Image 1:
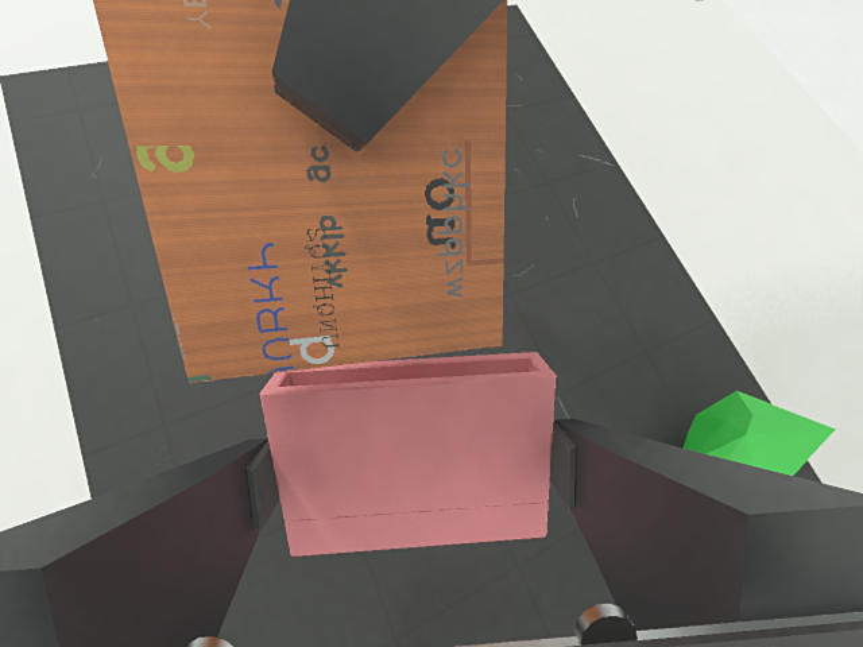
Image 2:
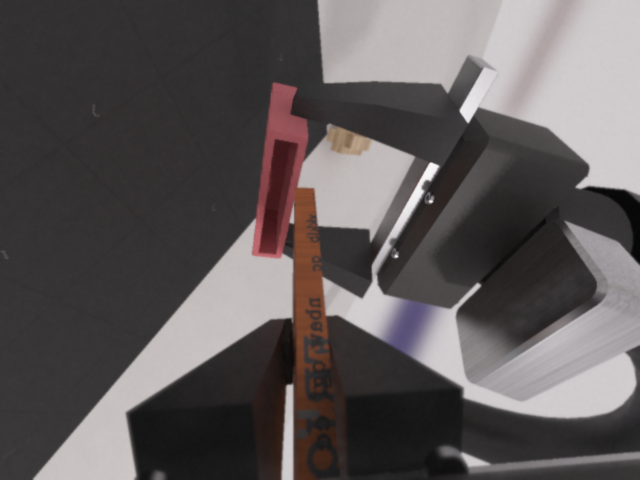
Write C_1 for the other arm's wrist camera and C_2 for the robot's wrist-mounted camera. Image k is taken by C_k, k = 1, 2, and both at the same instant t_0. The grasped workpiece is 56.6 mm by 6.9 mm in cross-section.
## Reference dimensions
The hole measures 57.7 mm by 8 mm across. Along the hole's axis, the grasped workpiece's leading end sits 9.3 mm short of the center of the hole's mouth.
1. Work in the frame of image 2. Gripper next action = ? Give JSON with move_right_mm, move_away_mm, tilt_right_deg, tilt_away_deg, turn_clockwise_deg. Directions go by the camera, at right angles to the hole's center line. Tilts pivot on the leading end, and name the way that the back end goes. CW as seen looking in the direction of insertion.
{"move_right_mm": -10.9, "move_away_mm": -11.6, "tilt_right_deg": 0, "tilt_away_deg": 0, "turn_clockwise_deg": 9}

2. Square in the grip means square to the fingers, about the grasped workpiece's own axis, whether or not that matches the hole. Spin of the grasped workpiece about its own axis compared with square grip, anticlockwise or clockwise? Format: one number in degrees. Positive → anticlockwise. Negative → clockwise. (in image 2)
-5

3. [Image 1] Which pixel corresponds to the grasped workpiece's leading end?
[356, 356]

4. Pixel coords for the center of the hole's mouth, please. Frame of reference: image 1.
[409, 370]

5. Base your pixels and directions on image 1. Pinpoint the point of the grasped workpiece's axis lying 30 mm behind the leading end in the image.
[338, 192]

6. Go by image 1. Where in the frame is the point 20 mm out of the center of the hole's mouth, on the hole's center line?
[404, 285]

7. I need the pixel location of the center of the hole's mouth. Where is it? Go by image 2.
[275, 207]

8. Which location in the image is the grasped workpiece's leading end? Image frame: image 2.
[301, 243]

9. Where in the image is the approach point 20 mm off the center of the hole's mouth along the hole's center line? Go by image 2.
[273, 242]

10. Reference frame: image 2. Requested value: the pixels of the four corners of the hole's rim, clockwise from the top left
[274, 139], [298, 144], [275, 254], [258, 252]

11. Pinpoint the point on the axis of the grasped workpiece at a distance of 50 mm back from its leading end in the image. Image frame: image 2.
[305, 365]

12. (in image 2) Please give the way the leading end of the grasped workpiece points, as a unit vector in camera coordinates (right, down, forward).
[-0.07, -0.72, 0.70]

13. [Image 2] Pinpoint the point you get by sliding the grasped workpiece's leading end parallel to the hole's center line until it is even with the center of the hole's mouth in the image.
[301, 228]

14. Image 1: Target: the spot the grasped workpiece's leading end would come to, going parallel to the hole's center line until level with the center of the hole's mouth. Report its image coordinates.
[360, 400]

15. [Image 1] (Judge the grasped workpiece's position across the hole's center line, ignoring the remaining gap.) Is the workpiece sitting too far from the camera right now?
No

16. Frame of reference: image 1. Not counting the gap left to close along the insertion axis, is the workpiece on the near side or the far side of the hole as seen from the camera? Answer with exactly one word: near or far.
near
